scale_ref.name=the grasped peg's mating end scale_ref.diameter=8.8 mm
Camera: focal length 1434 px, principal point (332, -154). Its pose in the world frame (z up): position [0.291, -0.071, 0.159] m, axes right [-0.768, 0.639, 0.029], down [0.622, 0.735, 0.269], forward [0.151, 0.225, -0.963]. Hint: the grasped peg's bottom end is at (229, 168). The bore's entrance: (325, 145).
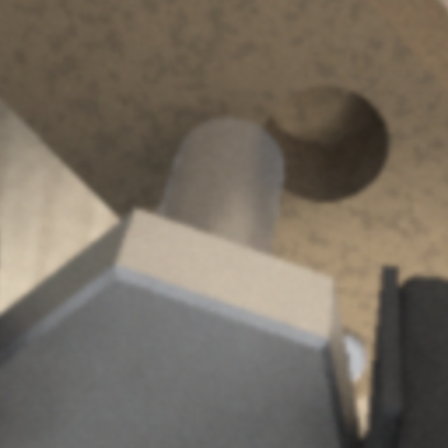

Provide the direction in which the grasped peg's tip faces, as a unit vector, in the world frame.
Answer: [-0.02, 0.07, -1.00]
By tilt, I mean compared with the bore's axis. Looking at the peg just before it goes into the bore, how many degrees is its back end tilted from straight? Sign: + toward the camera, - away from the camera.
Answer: +2°
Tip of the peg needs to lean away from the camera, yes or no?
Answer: No
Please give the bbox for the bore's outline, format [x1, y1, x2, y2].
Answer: [261, 85, 390, 202]
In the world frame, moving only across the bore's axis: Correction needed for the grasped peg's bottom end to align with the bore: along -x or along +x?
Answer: -x
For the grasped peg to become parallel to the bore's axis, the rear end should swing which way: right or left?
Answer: right
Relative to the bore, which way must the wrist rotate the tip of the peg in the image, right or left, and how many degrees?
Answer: Left, 4 degrees
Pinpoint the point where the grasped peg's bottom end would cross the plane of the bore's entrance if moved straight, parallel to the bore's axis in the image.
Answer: (231, 152)
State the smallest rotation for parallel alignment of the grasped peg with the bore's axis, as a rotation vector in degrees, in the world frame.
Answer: [-4, -1, 0]
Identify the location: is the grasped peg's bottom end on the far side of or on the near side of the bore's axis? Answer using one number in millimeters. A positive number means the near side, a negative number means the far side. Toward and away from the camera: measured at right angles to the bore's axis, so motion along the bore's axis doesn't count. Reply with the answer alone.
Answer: -0.8
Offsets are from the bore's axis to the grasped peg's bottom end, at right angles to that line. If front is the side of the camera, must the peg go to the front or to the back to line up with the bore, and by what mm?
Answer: To the front, 0.8 mm.
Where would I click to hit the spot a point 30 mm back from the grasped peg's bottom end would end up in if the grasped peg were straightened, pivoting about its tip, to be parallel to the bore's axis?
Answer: (209, 408)
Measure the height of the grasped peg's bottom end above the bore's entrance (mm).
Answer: 2.6 mm
